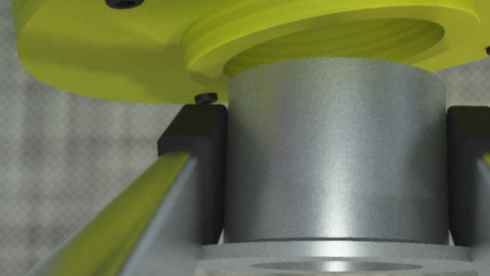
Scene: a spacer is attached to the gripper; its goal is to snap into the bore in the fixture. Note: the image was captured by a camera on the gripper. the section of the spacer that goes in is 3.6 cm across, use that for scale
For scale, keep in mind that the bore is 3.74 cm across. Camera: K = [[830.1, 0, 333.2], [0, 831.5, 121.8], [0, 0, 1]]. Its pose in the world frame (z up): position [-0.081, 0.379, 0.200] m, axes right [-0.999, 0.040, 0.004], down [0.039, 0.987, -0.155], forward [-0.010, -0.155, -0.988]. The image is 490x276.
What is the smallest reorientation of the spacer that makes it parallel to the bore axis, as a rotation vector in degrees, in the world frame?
[-4, -1, 10]
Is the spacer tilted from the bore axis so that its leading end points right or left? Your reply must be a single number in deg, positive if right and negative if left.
10.1
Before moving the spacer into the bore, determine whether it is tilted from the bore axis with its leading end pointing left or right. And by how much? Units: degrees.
10.1° right
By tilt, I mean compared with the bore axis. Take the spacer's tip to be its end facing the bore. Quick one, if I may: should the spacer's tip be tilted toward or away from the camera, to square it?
Toward
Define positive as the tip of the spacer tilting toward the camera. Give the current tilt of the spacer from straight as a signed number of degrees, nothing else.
-4.6
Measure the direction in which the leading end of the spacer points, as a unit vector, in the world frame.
[-0.05, -1.00, -0.07]
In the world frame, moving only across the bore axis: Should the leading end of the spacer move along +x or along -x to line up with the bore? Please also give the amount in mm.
0.5 mm -x
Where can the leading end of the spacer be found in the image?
(337, 89)
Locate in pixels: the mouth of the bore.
(334, 54)
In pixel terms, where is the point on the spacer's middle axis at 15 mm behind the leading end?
(336, 178)
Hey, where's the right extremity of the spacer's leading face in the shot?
(445, 89)
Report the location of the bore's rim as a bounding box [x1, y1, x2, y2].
[222, 18, 445, 83]
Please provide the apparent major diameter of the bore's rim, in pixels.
225
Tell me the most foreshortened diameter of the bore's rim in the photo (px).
53
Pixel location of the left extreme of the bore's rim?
(224, 74)
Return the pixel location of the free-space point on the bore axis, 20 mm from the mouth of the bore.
(355, 172)
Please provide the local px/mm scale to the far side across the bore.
1.4
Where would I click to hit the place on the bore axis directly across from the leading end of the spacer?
(340, 87)
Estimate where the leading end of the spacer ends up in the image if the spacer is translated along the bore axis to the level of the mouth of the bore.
(331, 56)
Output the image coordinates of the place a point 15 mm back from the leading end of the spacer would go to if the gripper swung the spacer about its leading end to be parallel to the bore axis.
(352, 178)
